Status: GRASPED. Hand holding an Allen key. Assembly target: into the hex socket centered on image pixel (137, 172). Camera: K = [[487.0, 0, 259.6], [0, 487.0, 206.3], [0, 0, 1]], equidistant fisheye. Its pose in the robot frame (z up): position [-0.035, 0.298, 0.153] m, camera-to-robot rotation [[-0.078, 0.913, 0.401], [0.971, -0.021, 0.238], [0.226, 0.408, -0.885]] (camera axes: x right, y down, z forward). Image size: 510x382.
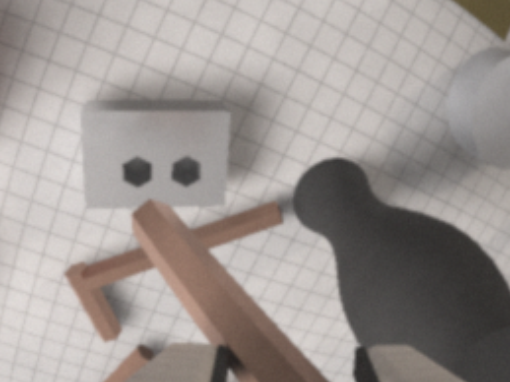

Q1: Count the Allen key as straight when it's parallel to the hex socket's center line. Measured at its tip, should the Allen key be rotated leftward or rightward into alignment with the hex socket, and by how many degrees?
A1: Rightward, 20°

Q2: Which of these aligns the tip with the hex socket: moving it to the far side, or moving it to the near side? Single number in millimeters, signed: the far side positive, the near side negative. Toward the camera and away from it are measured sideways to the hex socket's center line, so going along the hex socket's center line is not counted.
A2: +5

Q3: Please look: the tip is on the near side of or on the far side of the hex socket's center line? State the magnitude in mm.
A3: Near side, 5 mm

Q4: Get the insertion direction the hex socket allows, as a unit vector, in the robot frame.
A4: [0.00, 0.00, -1.00]

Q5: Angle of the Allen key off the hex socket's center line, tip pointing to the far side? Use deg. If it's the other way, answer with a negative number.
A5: -5

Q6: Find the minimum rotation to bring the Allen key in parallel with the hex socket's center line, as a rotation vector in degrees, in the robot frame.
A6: [20, -4, 0]

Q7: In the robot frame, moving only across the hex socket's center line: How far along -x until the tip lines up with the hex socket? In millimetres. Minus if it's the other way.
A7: -5

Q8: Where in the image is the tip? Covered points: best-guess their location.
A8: [149, 217]

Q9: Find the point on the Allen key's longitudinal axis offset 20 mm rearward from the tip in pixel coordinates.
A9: [189, 268]

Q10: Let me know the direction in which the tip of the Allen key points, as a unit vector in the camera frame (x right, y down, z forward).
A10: [-0.53, -0.45, 0.72]

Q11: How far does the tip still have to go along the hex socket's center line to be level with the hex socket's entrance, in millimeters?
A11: 43 mm

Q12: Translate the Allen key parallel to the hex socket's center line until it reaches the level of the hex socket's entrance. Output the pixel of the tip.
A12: [147, 155]
